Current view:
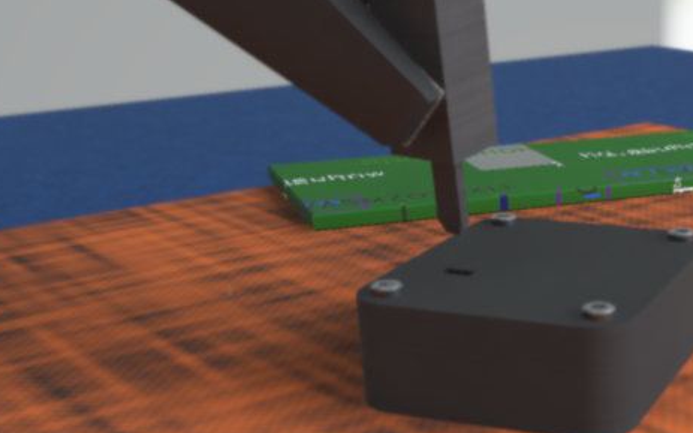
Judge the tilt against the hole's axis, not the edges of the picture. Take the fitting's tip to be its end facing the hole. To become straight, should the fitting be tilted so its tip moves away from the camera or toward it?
It should be tilted so its tip moves toward the camera.

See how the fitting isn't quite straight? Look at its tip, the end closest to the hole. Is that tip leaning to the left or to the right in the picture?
Right

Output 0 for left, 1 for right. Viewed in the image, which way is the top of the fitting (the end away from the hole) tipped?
0

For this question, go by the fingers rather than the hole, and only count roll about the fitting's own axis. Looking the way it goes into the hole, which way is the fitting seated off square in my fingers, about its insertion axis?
Clockwise

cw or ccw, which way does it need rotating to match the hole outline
ccw
